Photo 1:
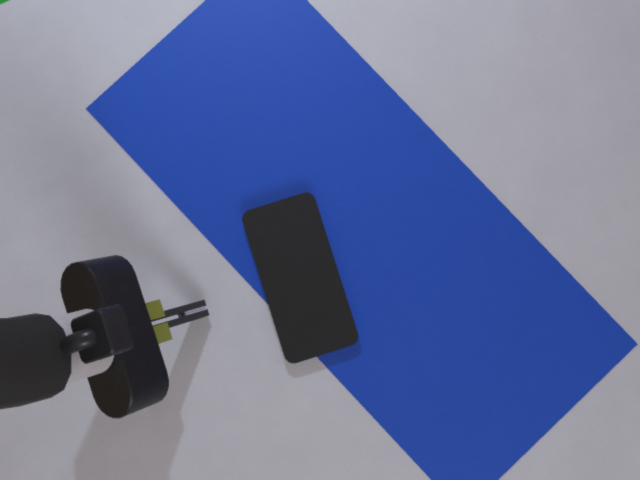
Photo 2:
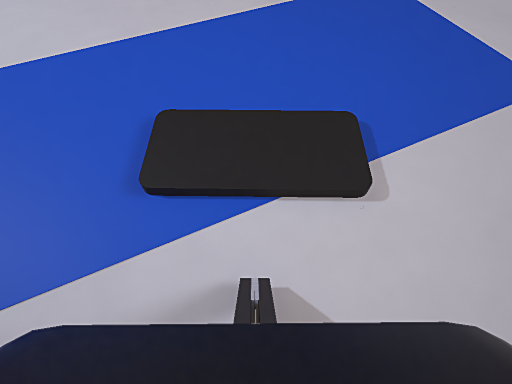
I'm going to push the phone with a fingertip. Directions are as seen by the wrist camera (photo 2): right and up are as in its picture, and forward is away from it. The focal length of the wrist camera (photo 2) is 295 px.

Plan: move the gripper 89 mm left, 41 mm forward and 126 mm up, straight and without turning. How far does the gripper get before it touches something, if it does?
All the way
